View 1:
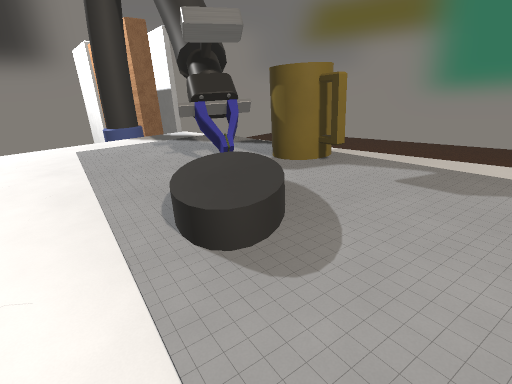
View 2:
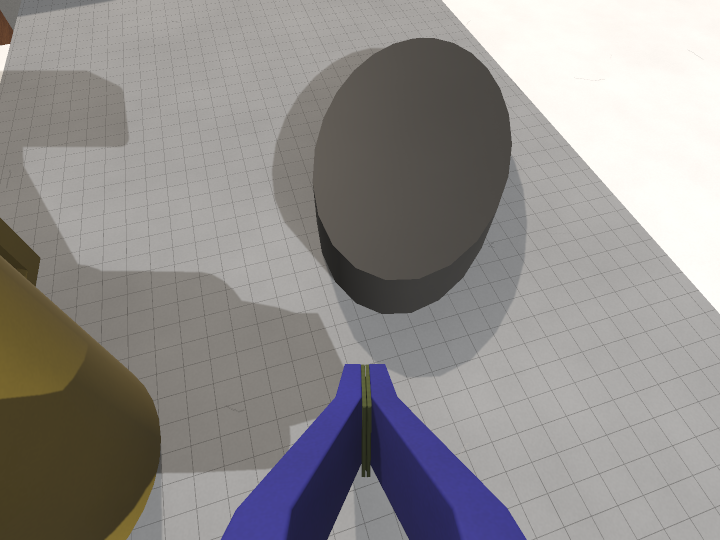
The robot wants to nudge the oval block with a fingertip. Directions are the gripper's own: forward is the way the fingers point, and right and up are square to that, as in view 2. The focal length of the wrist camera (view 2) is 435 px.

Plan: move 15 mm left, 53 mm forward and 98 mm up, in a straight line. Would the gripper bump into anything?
No

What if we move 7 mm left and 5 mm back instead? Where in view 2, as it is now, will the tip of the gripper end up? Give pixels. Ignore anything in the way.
(341, 405)
